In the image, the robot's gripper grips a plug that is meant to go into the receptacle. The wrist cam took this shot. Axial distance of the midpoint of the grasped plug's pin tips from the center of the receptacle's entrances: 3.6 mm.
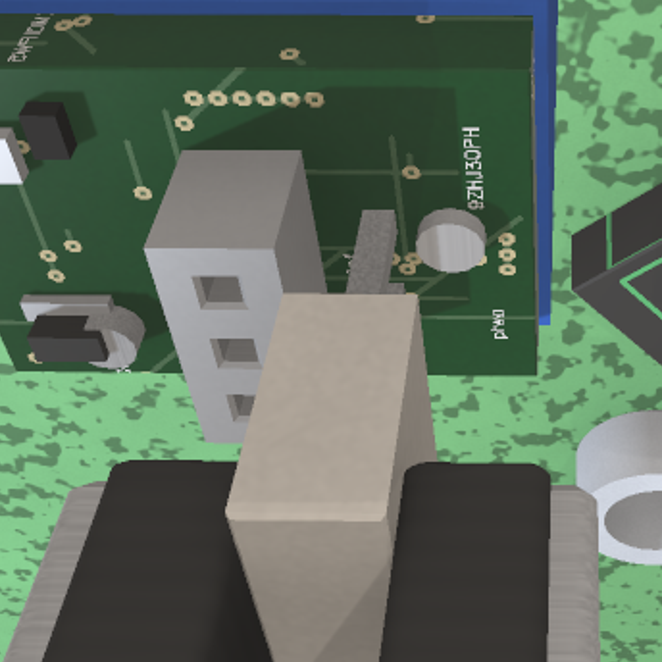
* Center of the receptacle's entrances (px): (237, 353)
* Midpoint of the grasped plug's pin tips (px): (390, 293)
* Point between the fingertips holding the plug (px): (346, 538)
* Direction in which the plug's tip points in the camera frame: [0.02, -0.63, 0.78]
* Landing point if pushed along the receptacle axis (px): (395, 261)
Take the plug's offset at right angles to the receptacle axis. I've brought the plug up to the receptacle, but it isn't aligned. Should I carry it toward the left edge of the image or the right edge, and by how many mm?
The left edge, 11 mm
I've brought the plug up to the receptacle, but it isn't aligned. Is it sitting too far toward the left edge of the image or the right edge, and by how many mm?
The right edge, 11 mm
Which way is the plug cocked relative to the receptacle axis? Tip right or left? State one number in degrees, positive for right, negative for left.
0
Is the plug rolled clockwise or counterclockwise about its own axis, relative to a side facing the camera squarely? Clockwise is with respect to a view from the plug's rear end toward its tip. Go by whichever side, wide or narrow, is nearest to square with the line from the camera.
Counterclockwise
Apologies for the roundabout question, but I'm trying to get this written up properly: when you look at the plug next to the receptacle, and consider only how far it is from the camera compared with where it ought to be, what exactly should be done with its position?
Move it farther from the camera
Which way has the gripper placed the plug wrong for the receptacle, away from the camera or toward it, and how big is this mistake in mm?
Toward the camera, 16 mm.
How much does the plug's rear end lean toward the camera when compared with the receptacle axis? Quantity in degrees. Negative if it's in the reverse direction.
1
